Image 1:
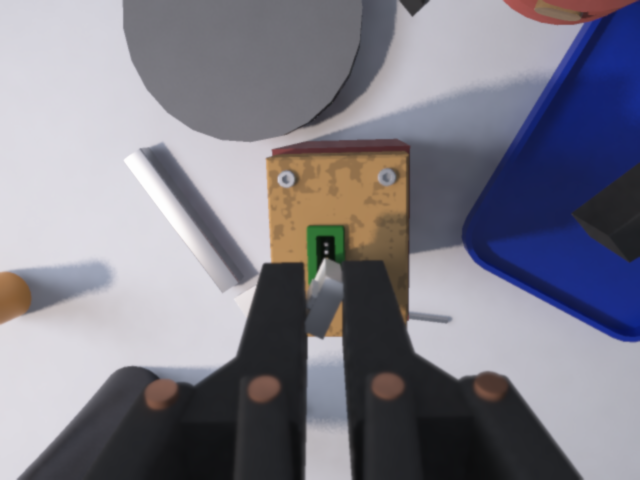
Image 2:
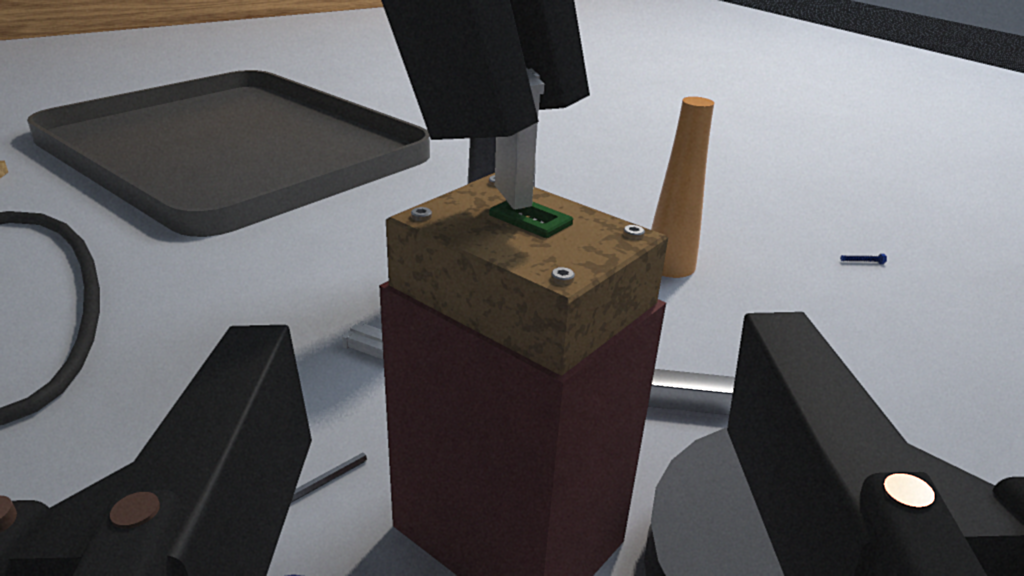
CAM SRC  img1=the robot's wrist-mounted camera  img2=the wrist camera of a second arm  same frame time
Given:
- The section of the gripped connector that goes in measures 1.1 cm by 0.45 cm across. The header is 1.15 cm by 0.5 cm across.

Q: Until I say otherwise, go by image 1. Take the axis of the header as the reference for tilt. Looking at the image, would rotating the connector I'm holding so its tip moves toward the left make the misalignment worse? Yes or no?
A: Yes

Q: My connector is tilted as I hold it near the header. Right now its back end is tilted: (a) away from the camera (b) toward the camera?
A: b

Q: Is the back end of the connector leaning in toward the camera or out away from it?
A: toward

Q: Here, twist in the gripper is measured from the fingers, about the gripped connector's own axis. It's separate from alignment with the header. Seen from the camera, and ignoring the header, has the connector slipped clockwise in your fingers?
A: Yes

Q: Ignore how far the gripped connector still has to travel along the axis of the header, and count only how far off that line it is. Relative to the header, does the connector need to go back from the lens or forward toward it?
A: Forward toward the lens, 5.5 mm.

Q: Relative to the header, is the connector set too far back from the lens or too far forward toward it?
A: Too far back from the lens, 5.5 mm.

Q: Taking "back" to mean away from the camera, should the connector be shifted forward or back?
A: forward

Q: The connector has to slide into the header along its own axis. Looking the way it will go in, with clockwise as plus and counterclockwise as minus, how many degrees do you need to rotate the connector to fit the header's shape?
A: -26°

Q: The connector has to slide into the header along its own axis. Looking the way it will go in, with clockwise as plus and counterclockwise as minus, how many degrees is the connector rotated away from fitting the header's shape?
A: +26°

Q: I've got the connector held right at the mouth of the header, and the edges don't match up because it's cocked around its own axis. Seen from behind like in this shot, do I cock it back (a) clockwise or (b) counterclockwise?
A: b
